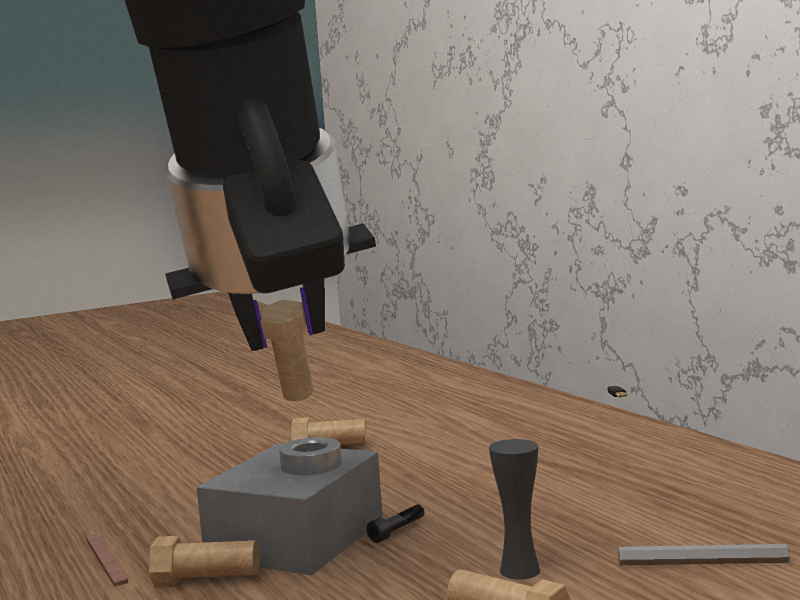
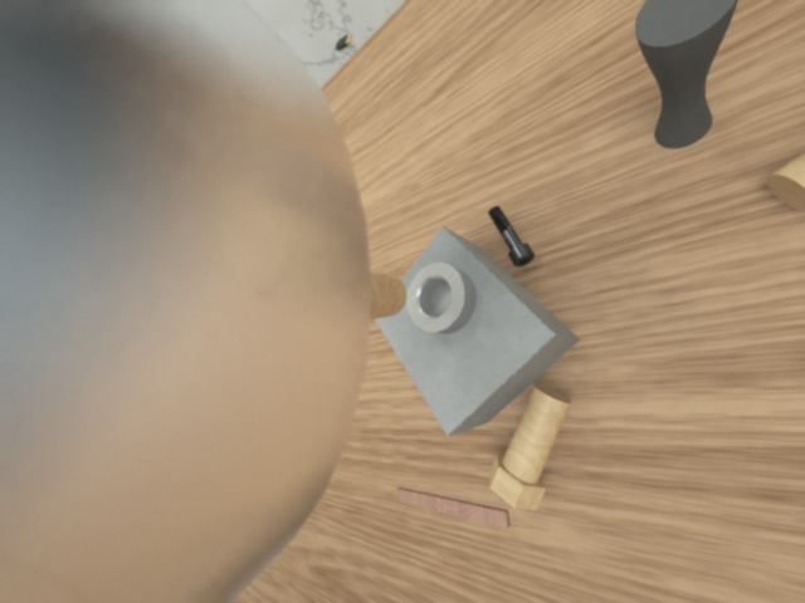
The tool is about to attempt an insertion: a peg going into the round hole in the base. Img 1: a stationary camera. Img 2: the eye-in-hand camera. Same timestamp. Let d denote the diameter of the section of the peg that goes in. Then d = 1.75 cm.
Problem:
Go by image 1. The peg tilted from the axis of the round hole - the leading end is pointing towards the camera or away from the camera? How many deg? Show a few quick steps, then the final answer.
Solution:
If it were straight, the peg would be seen about 76° from end-on
It's seen about 56° from end-on
Its tail end leans 76 - 56 = 20° towards the camera, so its leading end points away from the camera
Answer: Away, 20°

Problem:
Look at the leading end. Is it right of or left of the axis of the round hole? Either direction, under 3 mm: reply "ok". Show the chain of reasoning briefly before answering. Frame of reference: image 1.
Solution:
Leading end at (298, 392), round hole at (309, 446)
Gap along the axis ≈ 31.9 mm
Pushed straight in, it lands at (302, 447)
Its miss has a component of 7.0 px left
Scale that way ≈ 1.79 px/mm
Offset = 7.0 / 1.79 = 3.9 mm
Answer: Left

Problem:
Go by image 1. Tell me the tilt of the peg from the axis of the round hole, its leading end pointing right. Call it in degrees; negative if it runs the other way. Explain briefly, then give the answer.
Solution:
Leading end at (298, 392)
50 mm back along its center line: (282, 315)
If it were straight, that would be at (290, 303)
The difference has a component of 8.7 px left
At about 1.86 px/mm, that's 8.7 / 1.86 = 4.7 mm
Its tail end leans asin(4.7 / 50) = 5° that way, so its leading end points right
Answer: 5
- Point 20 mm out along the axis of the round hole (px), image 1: (306, 411)
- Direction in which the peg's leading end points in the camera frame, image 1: [0.11, 0.86, 0.50]
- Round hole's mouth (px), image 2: (433, 297)
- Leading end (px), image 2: (386, 295)
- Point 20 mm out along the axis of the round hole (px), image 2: (406, 290)
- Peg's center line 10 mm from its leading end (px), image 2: (375, 295)
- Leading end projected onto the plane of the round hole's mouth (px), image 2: (433, 305)

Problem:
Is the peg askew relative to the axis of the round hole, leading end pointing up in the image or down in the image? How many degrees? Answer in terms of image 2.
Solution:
Up, 5°

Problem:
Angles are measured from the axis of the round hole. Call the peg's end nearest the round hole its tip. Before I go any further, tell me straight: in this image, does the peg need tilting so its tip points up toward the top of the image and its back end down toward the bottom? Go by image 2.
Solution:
No

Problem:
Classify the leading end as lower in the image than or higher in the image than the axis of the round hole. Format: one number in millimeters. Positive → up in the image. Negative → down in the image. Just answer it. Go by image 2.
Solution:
-3.9

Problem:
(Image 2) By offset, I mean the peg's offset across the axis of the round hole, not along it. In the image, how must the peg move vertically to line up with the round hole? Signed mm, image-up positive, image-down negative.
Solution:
+3.9 mm
